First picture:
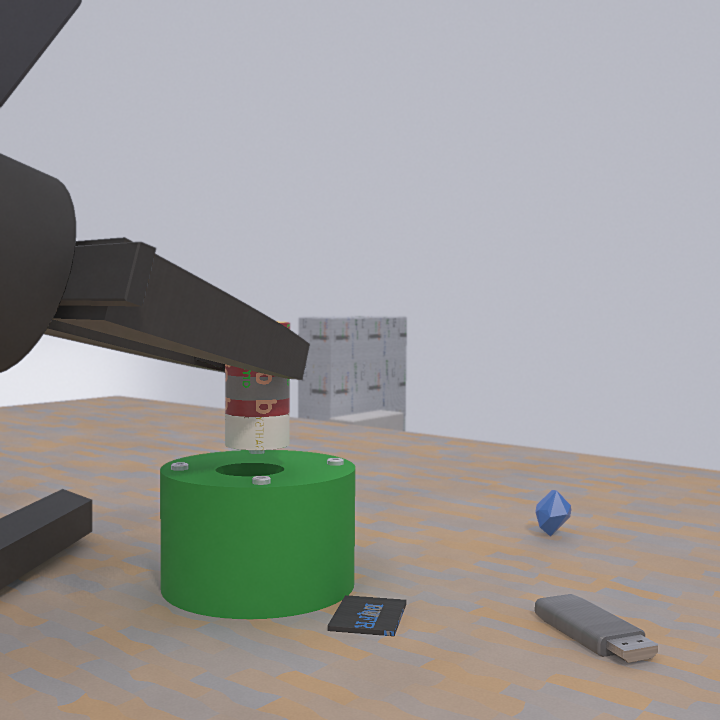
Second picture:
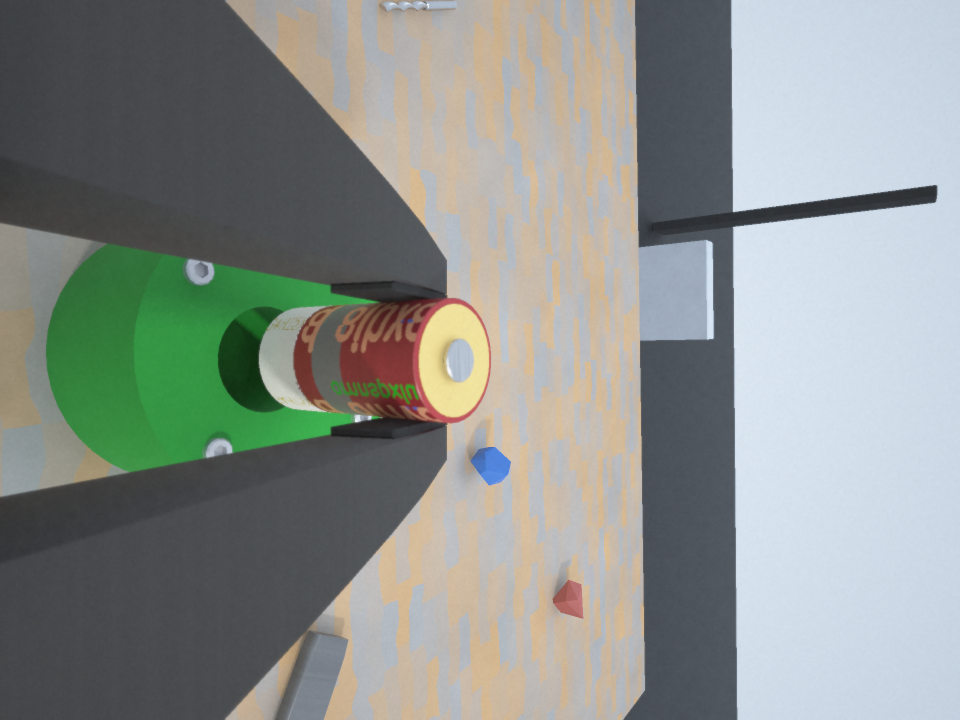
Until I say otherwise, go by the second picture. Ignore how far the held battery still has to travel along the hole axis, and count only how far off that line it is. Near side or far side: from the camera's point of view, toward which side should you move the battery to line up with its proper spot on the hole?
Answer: Near side
